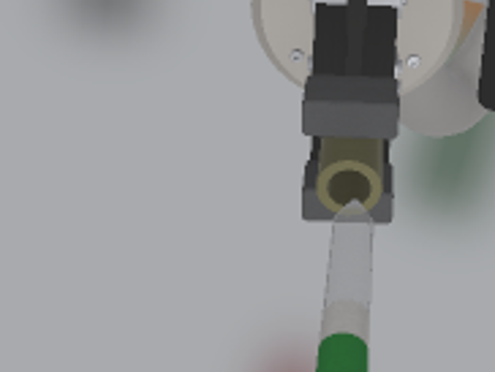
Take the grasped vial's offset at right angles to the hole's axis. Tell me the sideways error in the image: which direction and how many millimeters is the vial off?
Right, 1.5 mm
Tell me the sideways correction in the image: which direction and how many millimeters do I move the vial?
Left, 1.5 mm
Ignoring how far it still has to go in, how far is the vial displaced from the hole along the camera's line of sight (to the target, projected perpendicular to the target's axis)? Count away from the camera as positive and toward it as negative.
-12.7 mm
